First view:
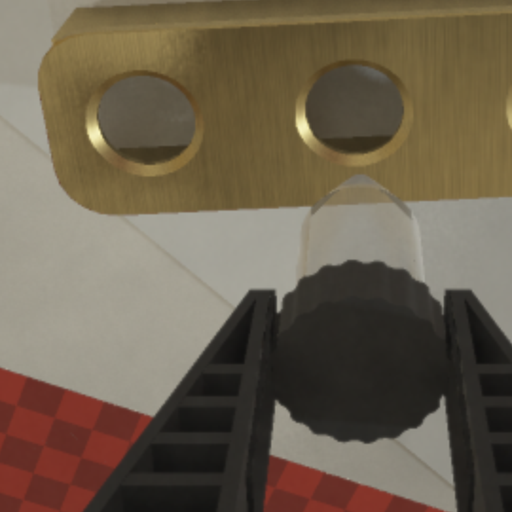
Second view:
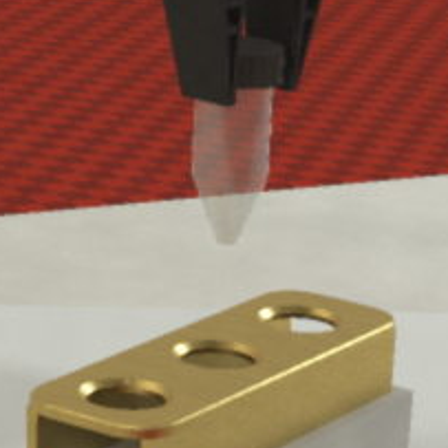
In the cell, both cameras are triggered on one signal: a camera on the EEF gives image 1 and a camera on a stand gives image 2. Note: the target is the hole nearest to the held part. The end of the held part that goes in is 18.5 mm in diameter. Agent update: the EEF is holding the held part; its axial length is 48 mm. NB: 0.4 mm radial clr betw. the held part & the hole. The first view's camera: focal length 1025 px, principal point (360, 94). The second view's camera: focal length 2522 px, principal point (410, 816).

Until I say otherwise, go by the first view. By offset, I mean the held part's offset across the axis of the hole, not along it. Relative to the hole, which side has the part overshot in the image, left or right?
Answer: Right
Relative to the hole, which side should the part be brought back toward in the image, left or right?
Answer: Left
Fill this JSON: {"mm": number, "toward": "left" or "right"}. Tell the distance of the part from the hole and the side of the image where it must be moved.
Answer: {"mm": 1.2, "toward": "left"}
